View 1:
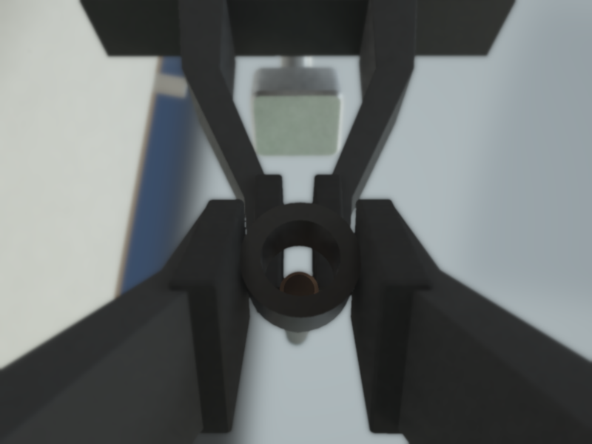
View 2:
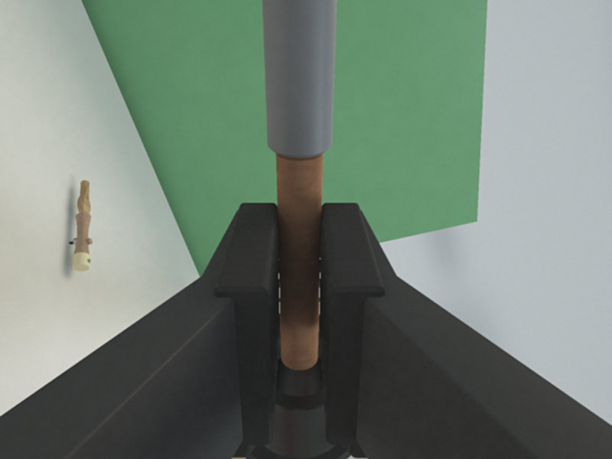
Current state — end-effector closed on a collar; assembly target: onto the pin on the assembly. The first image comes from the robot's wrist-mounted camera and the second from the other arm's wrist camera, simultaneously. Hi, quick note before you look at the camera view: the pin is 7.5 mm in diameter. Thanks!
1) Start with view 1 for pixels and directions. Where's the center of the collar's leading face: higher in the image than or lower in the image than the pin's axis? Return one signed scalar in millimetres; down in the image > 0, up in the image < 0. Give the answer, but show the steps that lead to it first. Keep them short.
Leading end at (299, 279), pin at (299, 289)
Gap along the axis ≈ 2.3 mm
Pushed straight on, it lands at (299, 281)
Its miss has a component of 8.6 px up in the image
Scale that way ≈ 5.21 px/mm
Offset = 8.6 / 5.21 = 1.7 mm
Answer: -1.7
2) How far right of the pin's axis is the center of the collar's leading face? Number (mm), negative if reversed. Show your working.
Leading end at (299, 279), pin at (299, 289)
Gap along the axis ≈ 2.3 mm
Pushed straight on, it lands at (299, 281)
Its miss has a component of 0.1 px right
Scale that way ≈ 5.23 px/mm
Offset = 0.1 / 5.23 = 0.0 mm
Answer: 0.0
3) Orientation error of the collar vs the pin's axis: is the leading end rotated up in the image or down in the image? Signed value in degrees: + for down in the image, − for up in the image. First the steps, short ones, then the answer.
Leading end at (299, 279)
10 mm back along its center line: (300, 262)
If it were straight, that would be at (299, 268)
The difference has a component of 6.5 px up in the image
At about 5.89 px/mm, that's 6.5 / 5.89 = 1.1 mm
Its rear end leans asin(1.1 / 10) = 6° that way, so its leading end points down in the image
Answer: 6
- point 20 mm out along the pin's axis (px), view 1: (300, 269)
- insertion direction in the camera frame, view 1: [0.00, 0.29, 0.96]
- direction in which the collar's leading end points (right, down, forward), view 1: [-0.01, 0.39, 0.92]
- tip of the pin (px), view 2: (299, 359)
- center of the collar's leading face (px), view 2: (299, 373)
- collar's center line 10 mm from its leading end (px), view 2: (300, 410)
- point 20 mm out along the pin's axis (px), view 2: (299, 423)
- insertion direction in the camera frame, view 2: [0.01, -0.86, -0.51]
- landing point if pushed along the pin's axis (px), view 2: (299, 365)
